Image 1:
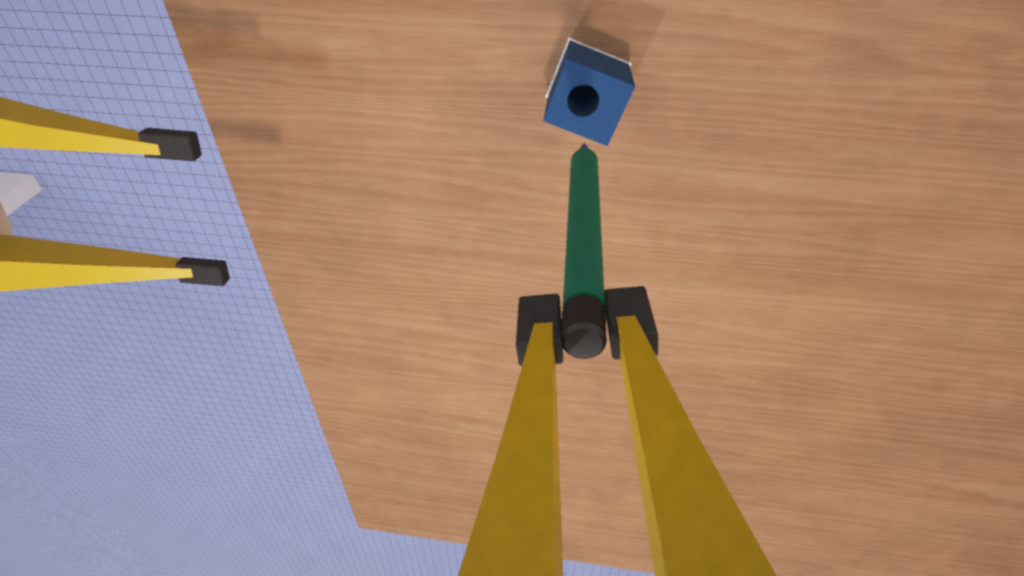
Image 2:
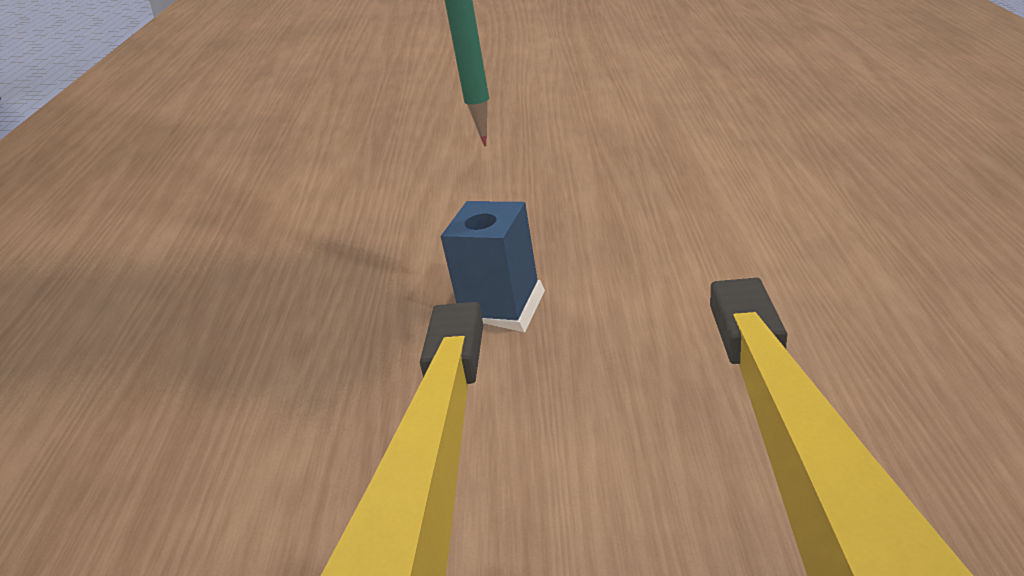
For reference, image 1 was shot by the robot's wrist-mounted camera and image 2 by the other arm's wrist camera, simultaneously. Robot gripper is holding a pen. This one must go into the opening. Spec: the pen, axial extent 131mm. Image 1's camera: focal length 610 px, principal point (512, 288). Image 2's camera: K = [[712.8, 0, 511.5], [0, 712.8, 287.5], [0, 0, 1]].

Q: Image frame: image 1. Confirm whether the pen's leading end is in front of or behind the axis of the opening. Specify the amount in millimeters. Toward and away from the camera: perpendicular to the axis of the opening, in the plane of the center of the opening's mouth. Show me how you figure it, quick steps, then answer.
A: Image 1: leading end at (584, 143), opening at (583, 100)
Image 2: leading end at (485, 146), opening at (480, 221)
Let g be the gap along the axis, d the offset away from image 1's camera, and s the offset to the right in image 1
s ≈ 0.6 mm
In image 1 it looks 16.4 mm out along the axis: 0.26 g + 0.96 d = 16.4
In image 2 it looks 29.7 mm out along the axis: 0.88 g - 0.02 d + 0.47 s = 29.7
Solving: g = 33.6 mm, d = 8.0 mm
Final answer: behind, 8.0 mm
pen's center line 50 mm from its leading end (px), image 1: (584, 194)
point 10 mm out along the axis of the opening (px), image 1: (583, 107)
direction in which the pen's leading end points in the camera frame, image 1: [0.10, -0.53, 0.84]
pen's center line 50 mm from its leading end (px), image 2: (462, 20)
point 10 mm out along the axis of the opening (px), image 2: (476, 201)
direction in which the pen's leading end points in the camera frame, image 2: [0.15, 0.82, 0.55]
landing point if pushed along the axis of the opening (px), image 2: (498, 217)
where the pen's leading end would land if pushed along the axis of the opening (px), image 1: (584, 118)
